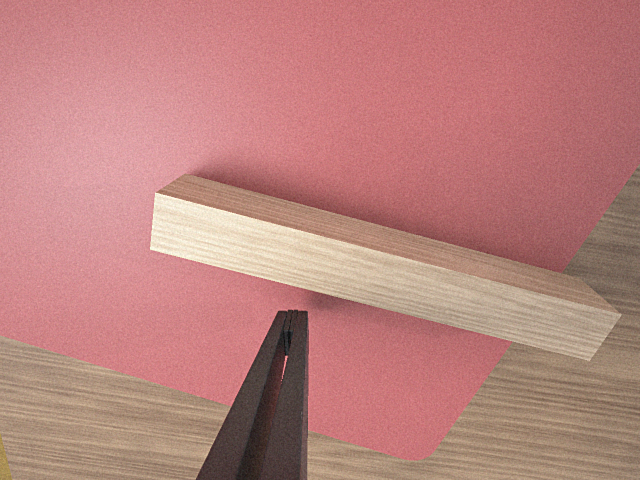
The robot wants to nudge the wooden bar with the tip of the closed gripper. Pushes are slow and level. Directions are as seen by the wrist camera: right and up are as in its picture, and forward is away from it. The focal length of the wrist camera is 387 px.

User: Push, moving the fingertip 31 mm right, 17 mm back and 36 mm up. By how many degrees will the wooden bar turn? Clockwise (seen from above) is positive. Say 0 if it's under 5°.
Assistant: 15

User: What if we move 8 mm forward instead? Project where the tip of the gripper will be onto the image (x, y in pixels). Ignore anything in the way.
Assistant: (295, 318)
